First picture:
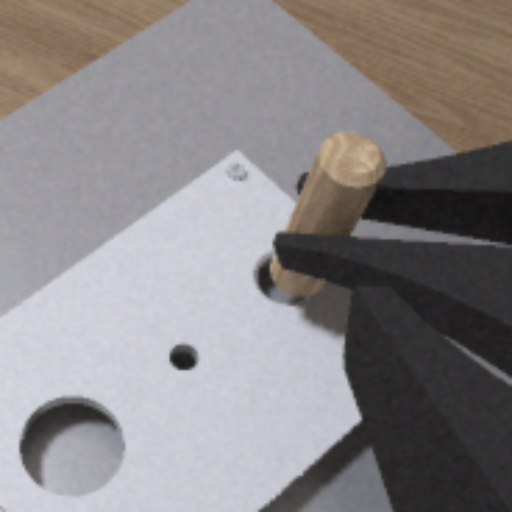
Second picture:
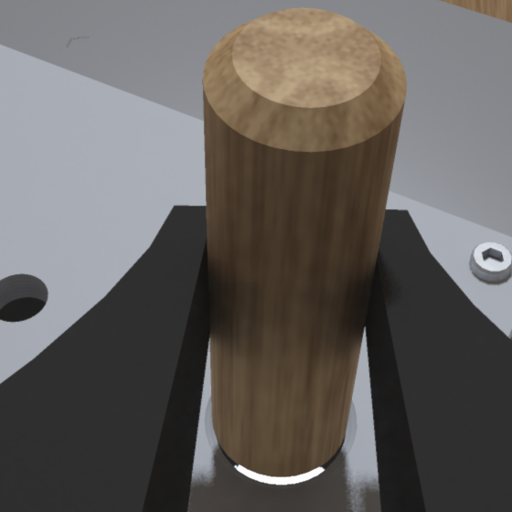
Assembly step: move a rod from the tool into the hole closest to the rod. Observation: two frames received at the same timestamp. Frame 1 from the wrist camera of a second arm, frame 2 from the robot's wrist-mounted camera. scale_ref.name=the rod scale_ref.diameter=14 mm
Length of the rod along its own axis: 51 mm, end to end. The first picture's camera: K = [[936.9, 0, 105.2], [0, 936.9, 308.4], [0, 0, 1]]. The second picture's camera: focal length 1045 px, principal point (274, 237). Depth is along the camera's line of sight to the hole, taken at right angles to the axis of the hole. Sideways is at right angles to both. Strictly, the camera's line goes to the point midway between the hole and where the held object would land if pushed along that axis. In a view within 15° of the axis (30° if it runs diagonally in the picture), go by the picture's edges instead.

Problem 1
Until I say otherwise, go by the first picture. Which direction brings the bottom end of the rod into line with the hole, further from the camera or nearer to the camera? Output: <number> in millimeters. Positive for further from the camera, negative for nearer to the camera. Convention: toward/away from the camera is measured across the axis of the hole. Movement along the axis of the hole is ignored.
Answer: 0.2

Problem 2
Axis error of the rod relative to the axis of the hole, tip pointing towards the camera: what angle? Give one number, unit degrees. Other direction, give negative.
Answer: 1.2

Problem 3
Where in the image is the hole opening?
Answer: (285, 277)

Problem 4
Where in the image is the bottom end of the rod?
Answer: (296, 275)

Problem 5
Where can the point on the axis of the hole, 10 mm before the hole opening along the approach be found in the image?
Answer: (293, 257)

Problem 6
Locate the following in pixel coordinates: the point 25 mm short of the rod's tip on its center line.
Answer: (322, 221)

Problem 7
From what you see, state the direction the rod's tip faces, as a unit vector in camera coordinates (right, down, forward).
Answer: [-0.06, 0.46, 0.88]

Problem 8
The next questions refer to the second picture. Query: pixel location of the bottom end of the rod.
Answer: (279, 424)

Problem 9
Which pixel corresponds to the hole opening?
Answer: (280, 419)

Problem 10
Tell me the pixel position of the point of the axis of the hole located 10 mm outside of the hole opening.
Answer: (282, 367)

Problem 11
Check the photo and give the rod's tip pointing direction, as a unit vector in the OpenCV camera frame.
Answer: [-0.03, 0.63, 0.78]

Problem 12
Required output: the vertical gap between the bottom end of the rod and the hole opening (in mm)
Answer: 2.7

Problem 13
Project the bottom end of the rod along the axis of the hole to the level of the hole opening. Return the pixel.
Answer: (278, 437)

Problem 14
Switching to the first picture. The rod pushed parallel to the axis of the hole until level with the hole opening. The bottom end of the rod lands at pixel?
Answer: (293, 281)

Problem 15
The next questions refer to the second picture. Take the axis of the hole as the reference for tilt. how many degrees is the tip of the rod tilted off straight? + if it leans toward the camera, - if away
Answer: -1.7°

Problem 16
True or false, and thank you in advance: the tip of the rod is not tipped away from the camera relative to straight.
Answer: False
